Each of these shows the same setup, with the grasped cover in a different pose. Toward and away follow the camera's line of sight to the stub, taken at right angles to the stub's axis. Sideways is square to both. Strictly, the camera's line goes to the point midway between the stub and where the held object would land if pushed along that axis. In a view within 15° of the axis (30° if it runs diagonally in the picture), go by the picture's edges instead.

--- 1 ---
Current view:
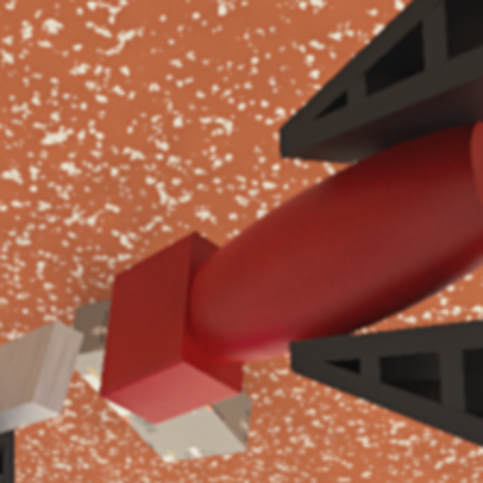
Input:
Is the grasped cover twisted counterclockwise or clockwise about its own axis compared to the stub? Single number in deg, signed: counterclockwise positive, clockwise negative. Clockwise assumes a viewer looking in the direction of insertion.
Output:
2
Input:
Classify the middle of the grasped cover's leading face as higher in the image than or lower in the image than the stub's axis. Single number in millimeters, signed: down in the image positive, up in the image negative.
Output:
1.8
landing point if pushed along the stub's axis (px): [60, 376]
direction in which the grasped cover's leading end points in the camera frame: [-0.62, 0.29, 0.73]

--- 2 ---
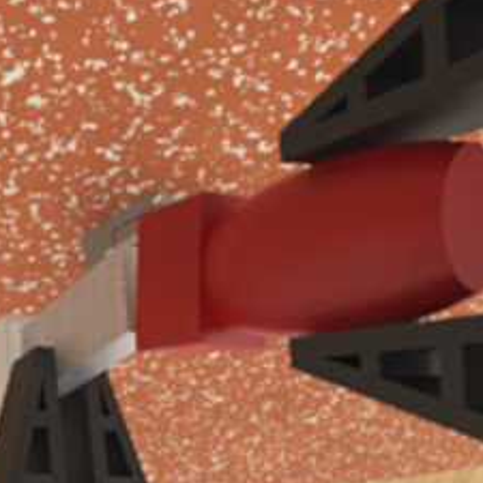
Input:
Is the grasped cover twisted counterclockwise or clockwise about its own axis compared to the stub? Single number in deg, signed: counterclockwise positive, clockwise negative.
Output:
2
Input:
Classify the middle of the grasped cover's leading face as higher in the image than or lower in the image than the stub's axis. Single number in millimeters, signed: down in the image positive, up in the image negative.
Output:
2.4
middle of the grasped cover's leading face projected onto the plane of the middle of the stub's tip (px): [141, 304]
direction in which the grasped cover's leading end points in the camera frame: [-0.46, 0.03, 0.89]

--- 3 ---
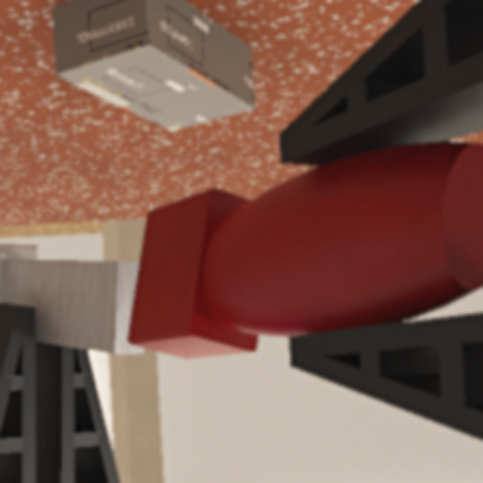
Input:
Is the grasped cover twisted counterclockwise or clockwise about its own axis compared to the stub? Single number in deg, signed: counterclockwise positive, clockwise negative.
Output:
-14
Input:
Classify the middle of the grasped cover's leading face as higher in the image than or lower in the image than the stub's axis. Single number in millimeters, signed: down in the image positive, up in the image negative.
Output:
-4.6
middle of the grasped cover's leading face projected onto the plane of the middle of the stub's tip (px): [126, 283]
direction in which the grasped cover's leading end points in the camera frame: [-0.46, 0.03, 0.89]

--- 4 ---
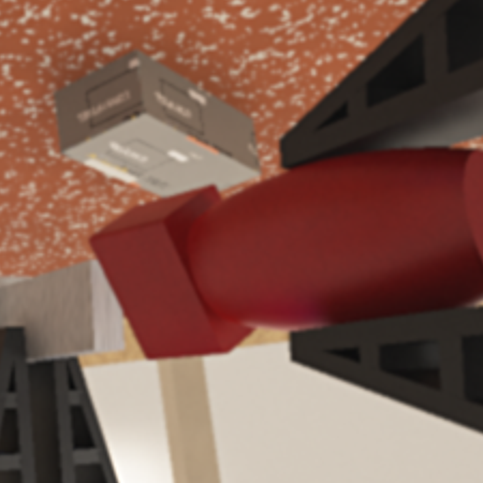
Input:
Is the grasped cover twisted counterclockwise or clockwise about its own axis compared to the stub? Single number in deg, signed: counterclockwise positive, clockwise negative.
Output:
30
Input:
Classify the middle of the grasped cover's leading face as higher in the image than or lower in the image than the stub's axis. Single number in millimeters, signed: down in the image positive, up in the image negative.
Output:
-2.5
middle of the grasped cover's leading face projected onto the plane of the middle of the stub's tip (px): [88, 296]
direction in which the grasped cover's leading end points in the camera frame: [-0.58, 0.03, 0.81]

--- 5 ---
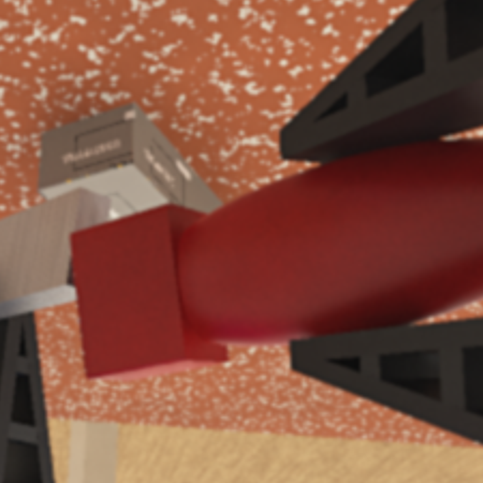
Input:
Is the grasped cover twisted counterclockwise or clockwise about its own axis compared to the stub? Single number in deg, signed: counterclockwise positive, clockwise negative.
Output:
14
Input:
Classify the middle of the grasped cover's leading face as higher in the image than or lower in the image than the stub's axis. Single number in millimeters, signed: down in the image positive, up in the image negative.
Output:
11.5
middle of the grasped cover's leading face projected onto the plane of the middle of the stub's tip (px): [88, 311]
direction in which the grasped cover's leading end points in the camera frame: [-0.78, 0.15, 0.61]

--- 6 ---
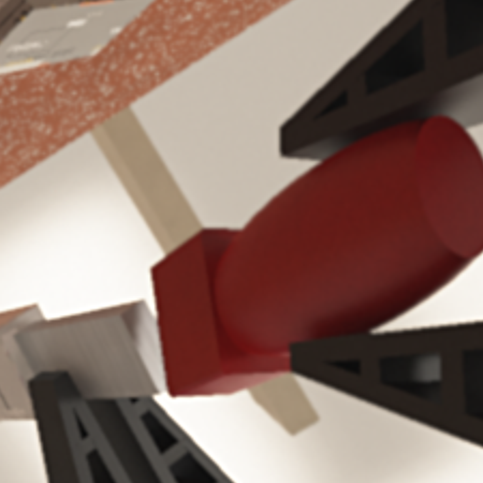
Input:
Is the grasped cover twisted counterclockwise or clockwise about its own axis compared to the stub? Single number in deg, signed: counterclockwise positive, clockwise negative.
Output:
-28
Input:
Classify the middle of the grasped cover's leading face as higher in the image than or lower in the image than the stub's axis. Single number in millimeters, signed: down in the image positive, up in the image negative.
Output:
-2.0
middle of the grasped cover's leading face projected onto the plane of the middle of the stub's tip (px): [153, 336]
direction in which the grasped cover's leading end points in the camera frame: [-0.35, 0.21, 0.91]

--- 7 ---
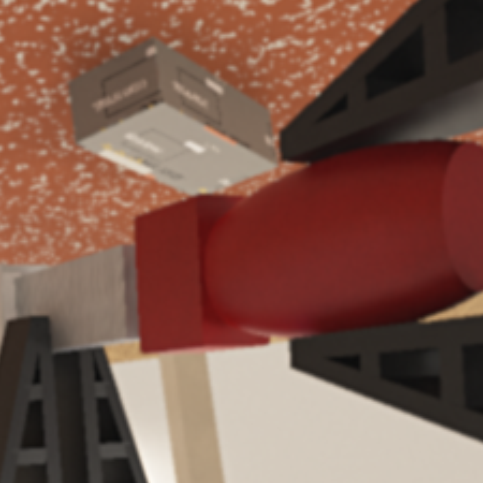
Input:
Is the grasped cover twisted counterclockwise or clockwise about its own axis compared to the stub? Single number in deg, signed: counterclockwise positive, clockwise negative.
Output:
0
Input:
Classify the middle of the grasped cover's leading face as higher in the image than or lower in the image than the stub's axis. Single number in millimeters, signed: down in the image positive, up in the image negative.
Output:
0.0
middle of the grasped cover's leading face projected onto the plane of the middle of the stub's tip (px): [139, 291]
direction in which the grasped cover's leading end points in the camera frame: [-0.46, 0.03, 0.89]

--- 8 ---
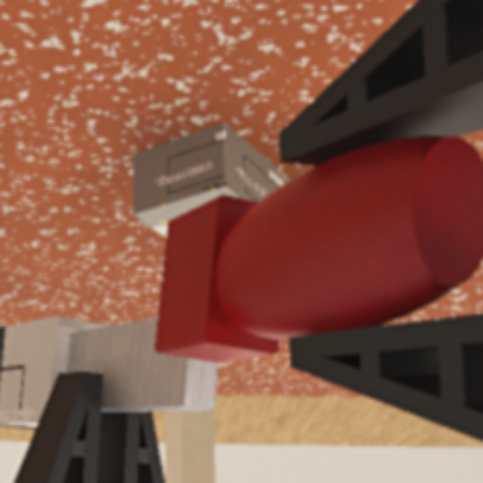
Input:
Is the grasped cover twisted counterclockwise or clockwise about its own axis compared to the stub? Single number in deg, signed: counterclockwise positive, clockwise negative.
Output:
-1
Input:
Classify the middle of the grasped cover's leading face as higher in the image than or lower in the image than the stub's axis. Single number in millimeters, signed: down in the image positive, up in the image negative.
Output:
-12.8
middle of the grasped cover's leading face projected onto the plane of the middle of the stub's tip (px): [184, 293]
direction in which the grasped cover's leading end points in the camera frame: [-0.33, 0.05, 0.94]
